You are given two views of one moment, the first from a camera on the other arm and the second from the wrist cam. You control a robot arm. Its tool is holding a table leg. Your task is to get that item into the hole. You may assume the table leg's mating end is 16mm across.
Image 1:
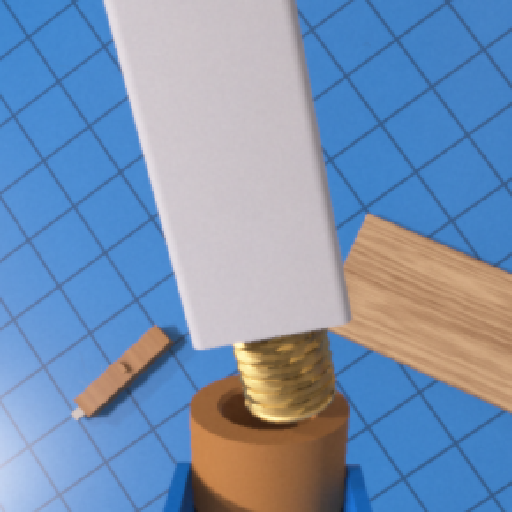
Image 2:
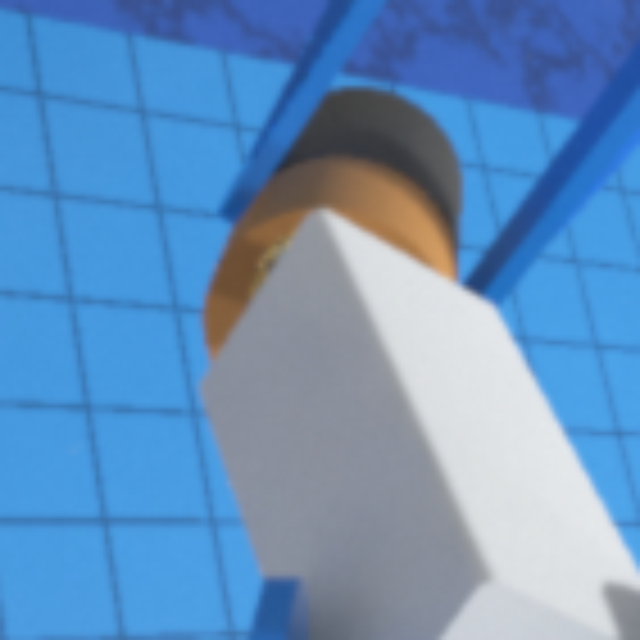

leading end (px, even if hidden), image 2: [321, 288]
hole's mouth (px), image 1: [269, 404]
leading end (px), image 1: [292, 396]

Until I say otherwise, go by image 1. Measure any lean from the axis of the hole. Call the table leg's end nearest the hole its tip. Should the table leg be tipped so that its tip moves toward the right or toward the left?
Its tip should move toward the left.

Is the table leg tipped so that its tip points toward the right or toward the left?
Its tip points toward the right.

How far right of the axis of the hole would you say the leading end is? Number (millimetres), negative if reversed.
4.0

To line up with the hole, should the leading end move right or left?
left
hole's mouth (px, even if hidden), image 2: [328, 328]
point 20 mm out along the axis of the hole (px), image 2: [311, 401]
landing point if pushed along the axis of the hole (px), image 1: [291, 419]
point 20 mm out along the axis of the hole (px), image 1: [271, 298]
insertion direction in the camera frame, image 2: [0.01, -0.45, 0.89]
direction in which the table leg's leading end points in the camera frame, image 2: [-0.24, -0.44, 0.87]
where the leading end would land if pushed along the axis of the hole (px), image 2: [324, 274]
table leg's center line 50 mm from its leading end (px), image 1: [224, 84]
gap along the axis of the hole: 4.3 mm

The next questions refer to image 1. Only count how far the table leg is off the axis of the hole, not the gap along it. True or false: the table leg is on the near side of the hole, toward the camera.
True

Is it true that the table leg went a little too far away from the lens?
No

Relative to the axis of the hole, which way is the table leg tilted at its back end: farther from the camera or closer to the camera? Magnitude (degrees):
closer, 8 degrees

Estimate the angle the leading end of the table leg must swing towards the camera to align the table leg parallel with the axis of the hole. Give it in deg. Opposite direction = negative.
8
